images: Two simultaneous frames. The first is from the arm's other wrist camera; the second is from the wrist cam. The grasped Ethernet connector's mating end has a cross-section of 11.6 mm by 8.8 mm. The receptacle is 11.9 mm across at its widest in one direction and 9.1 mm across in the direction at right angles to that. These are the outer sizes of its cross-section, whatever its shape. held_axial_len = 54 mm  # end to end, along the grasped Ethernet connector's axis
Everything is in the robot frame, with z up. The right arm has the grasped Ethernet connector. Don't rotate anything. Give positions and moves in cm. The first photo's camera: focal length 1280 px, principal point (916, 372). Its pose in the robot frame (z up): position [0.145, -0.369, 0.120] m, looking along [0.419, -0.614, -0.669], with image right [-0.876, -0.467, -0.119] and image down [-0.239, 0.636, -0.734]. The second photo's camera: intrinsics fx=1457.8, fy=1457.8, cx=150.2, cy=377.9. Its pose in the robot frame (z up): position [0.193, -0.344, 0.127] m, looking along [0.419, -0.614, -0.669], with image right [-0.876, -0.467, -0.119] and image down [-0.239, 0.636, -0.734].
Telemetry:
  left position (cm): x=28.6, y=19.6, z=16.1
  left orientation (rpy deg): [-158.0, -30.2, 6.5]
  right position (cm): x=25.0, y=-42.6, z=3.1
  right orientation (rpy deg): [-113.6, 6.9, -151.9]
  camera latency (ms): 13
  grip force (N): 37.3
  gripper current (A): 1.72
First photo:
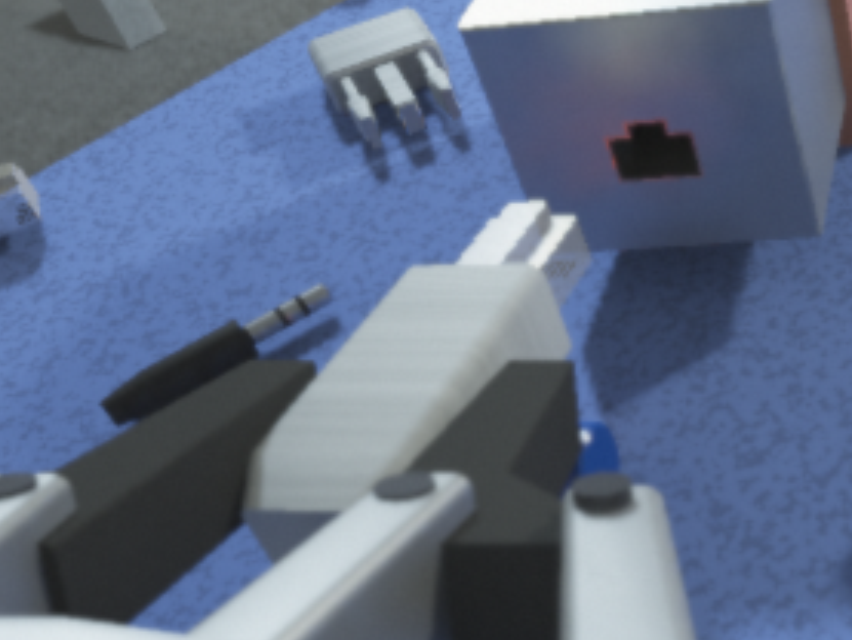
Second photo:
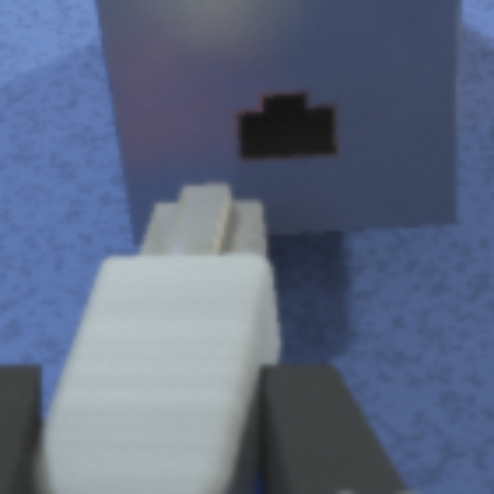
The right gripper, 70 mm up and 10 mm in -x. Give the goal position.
x=24.0, y=-42.6, z=10.1
